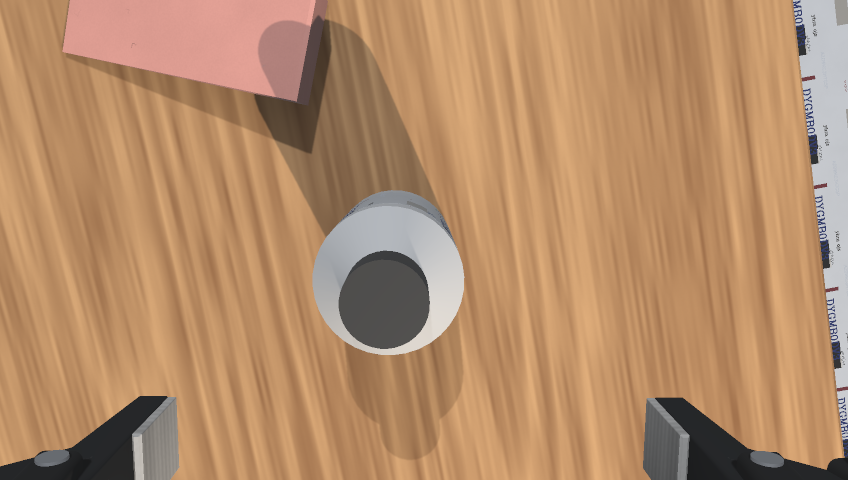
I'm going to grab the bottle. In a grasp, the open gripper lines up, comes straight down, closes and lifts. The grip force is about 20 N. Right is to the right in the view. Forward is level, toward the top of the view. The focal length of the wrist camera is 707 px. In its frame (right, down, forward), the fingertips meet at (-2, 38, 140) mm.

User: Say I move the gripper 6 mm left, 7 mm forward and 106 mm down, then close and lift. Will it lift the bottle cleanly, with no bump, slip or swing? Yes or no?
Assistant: Yes

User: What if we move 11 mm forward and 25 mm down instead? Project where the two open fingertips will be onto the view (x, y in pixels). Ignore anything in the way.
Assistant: (212, 343) and (611, 344)

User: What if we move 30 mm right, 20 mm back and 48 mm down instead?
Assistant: (354, 430) and (695, 431)

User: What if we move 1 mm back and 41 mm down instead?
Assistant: (232, 369) and (592, 371)
